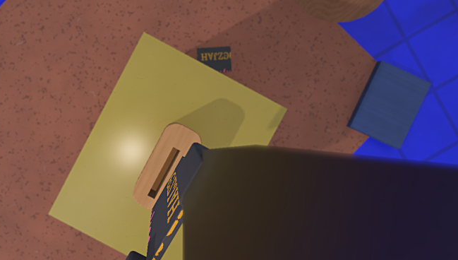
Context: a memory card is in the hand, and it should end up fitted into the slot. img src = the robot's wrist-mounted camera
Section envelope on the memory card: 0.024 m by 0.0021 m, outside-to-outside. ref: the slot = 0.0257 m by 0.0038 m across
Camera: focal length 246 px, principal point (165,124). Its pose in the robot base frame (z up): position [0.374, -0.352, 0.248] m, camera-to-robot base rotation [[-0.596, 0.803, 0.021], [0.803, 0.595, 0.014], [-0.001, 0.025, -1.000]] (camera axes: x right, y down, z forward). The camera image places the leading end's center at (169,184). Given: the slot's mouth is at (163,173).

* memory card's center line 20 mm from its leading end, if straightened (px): (170,202)
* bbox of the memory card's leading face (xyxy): [151, 155, 187, 211]
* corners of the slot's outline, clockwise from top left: (173,146), (180,150), (154,199), (147,195)
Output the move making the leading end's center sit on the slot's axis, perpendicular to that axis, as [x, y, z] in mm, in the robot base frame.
[2.0, -1.3, 0.0]
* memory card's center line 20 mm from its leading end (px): (170,210)
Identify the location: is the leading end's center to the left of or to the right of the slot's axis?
right
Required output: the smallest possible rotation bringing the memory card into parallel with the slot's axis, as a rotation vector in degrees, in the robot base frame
[4, -6, 0]
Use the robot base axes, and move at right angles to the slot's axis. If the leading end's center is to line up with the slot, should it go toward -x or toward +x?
+x
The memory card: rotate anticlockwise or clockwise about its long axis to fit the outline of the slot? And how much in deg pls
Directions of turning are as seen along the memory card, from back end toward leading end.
0.7 degrees anticlockwise
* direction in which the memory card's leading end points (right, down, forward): [0.00, -0.15, 0.99]
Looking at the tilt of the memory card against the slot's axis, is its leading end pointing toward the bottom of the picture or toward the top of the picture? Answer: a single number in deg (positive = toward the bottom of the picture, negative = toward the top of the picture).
-6.9
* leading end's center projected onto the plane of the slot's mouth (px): (168,171)
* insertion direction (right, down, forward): [0.00, -0.03, 1.00]
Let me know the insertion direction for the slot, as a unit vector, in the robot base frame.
[0.00, 0.00, -1.00]
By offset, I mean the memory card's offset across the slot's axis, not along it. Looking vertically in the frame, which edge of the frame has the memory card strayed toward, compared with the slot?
The top edge
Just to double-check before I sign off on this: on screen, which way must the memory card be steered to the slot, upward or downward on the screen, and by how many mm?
Downward, 0.8 mm
